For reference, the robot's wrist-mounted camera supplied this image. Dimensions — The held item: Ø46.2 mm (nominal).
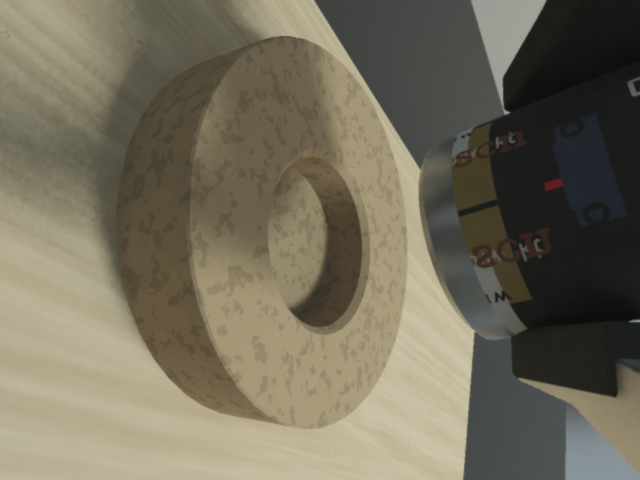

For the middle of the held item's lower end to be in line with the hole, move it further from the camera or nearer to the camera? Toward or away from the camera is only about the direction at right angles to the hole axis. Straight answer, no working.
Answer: further
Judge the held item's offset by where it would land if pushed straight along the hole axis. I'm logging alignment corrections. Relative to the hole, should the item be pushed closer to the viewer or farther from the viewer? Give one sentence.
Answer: It should be pushed farther from the viewer.
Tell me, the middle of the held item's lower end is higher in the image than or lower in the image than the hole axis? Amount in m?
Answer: lower, 0.0023 m
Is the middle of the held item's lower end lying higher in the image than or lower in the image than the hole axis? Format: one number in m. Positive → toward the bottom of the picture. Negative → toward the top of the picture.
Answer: 0.0023
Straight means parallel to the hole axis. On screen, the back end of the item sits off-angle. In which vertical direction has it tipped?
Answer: Up
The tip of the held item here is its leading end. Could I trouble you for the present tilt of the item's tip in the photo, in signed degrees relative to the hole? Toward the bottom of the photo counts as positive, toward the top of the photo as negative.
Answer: +11°
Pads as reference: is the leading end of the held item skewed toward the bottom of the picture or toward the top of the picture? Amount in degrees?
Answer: down, 10°
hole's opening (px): [327, 240]
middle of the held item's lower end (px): [462, 240]
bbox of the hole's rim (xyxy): [273, 155, 367, 327]
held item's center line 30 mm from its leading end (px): [608, 201]
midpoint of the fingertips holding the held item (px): [566, 217]
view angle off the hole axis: 58°
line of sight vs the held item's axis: 71°
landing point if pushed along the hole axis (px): [317, 249]
